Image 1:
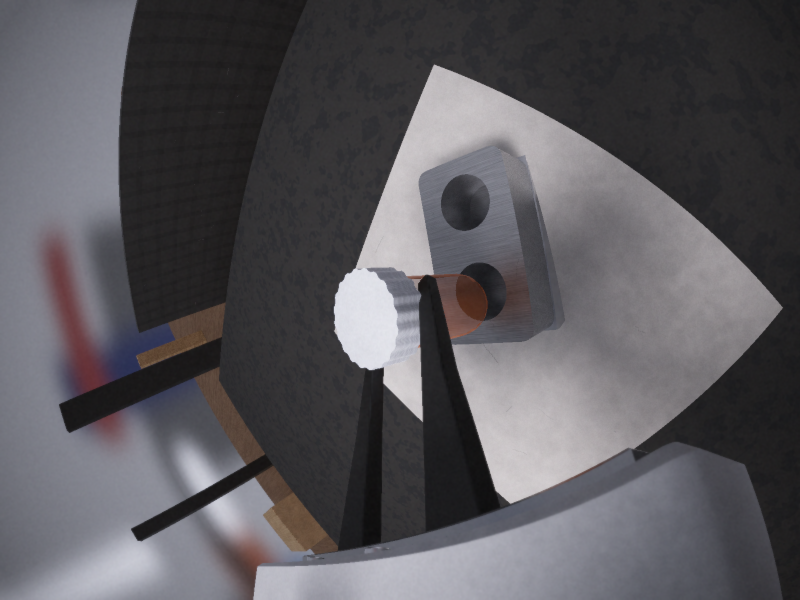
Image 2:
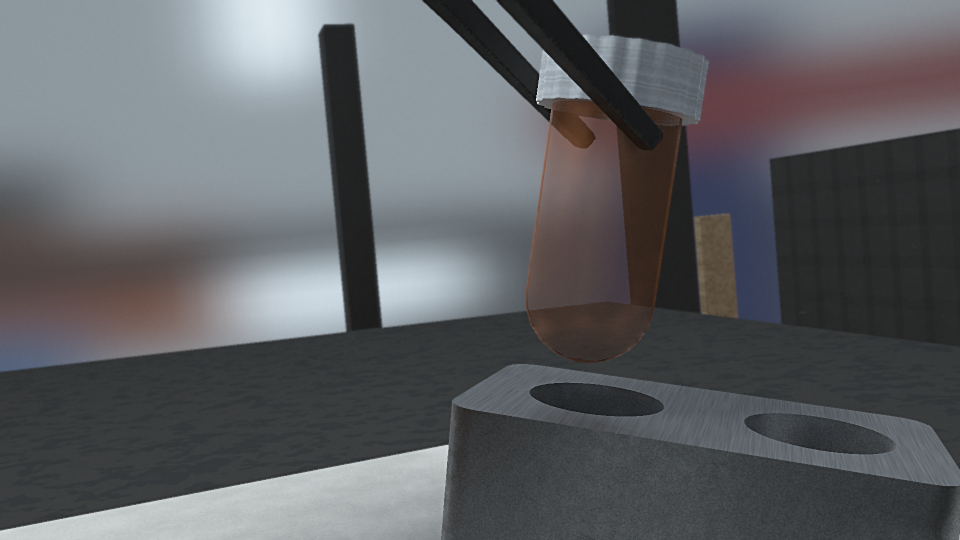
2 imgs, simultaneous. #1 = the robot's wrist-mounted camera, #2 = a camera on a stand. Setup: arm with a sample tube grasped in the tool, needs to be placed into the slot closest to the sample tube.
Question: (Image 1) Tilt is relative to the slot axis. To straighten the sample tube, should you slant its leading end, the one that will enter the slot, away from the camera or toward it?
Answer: away
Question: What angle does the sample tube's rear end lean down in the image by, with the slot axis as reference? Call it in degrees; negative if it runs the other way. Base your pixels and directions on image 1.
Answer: -3
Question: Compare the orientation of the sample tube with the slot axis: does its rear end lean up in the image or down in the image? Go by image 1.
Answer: Up
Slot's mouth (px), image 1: [480, 291]
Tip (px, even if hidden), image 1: [473, 302]
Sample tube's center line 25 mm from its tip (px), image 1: [441, 307]
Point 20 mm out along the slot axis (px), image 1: [459, 296]
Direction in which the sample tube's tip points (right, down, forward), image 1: [0.71, -0.08, 0.70]
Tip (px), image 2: [580, 360]
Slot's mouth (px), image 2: [596, 398]
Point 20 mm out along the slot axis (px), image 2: [604, 309]
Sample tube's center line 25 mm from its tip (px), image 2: [596, 249]
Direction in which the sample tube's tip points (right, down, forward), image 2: [-0.14, 0.99, 0.07]
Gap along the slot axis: 0.79 cm
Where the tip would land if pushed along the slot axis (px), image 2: [577, 395]
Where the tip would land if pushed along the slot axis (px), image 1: [481, 300]
